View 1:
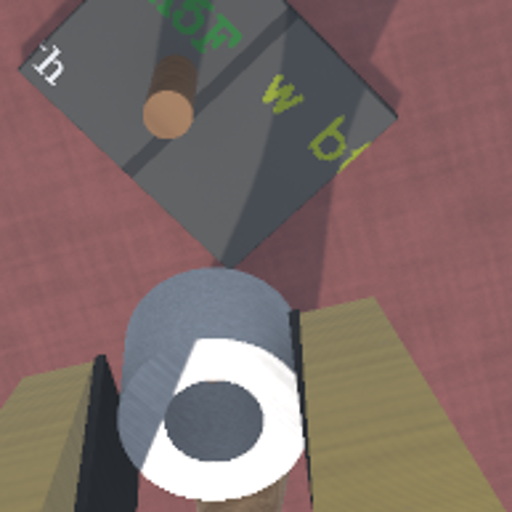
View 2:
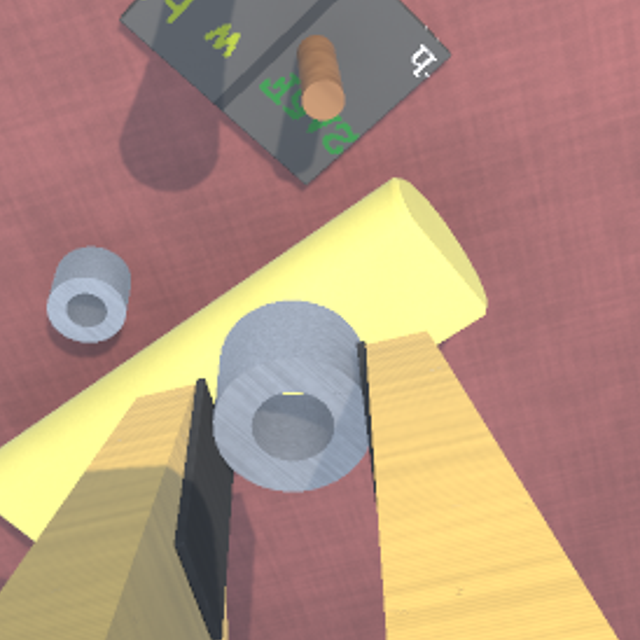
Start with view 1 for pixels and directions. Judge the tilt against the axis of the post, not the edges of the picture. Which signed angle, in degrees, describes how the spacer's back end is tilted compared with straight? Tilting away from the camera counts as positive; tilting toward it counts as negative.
+5.4°
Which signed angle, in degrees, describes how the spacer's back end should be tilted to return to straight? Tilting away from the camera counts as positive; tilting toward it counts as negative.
-5.4°
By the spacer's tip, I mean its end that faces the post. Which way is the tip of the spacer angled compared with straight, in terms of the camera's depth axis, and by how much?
Toward the camera, 5.4°
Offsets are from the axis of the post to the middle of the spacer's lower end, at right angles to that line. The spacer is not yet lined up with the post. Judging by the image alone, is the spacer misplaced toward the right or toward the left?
Toward the right
